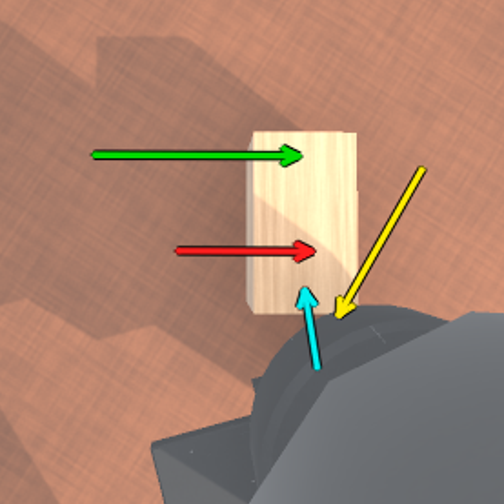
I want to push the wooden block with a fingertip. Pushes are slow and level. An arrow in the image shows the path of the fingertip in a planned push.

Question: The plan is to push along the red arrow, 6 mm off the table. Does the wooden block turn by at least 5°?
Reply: Yes
